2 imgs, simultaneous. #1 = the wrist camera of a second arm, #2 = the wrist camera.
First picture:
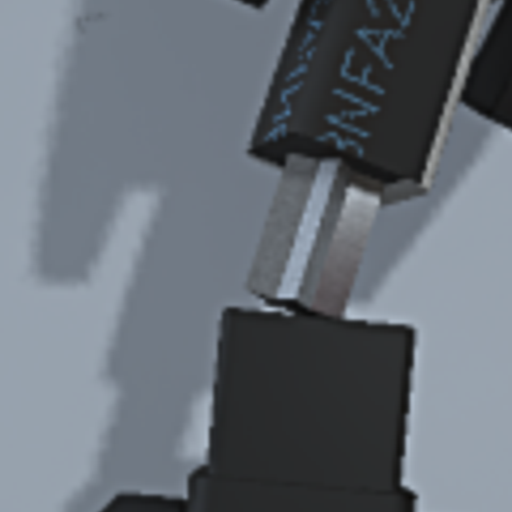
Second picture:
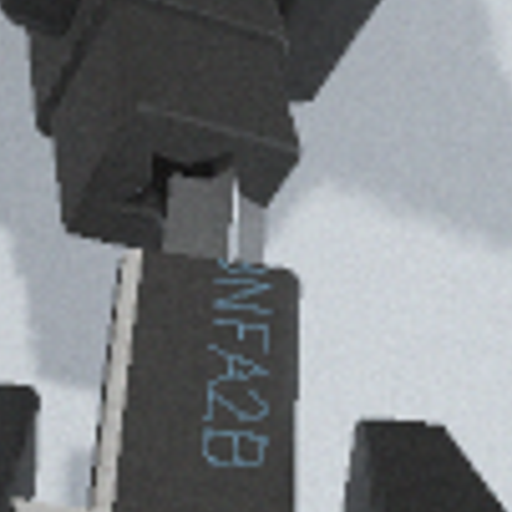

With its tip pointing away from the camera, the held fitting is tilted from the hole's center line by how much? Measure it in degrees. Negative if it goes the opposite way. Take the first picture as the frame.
-5
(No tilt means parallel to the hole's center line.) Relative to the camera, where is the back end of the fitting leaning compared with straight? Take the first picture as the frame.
Away from the camera
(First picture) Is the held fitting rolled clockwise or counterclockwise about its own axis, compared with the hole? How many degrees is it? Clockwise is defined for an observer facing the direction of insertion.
counterclockwise, 20 degrees
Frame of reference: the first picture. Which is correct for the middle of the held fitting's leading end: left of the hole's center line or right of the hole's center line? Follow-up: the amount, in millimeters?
left, 2.6 mm
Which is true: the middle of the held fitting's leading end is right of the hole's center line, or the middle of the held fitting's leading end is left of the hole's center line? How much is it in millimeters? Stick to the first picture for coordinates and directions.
left, 2.6 mm
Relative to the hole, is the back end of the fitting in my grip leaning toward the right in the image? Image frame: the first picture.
Yes
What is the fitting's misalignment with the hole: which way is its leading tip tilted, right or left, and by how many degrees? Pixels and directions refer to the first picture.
Left, 11 degrees
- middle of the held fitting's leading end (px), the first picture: [292, 307]
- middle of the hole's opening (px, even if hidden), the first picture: [317, 321]
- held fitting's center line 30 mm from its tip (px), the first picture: [385, 25]
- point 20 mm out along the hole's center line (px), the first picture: [340, 116]
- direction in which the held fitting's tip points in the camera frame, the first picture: [-0.27, 0.95, -0.12]
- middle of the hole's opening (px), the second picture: [182, 193]
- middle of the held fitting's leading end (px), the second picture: [212, 201]
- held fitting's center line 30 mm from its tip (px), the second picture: [190, 469]
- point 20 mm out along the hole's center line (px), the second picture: [216, 362]
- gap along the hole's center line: 1.0 mm
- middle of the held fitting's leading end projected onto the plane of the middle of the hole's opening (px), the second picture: [210, 194]
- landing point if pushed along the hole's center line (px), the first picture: [290, 318]
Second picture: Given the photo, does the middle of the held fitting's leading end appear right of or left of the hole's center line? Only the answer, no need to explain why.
right
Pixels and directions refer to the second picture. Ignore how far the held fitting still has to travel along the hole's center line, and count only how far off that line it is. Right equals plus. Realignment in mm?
-2.6 mm
